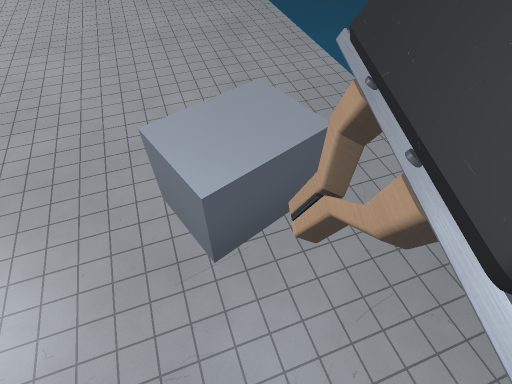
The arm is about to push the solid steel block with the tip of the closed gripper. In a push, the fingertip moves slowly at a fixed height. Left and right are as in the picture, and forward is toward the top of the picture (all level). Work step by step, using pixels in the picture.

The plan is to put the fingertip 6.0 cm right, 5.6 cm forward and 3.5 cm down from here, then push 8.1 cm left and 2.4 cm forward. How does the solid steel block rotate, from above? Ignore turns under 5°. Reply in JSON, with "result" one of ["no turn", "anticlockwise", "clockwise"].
Center of mass: (238, 164)
Path: (385, 179) to (252, 151)
Looking along the push, its line passes 1.7 cm right of the center of mass.
Pushing on the right turns it counterclockwise.
Answer: {"result": "anticlockwise"}
